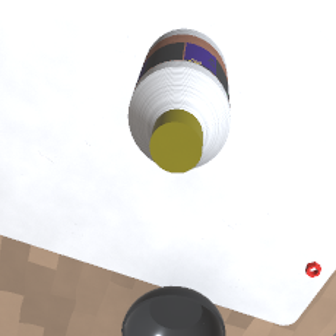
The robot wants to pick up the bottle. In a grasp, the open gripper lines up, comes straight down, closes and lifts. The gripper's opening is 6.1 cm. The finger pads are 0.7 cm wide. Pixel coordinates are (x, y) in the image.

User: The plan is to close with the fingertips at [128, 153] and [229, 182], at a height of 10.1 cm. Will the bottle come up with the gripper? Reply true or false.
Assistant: false
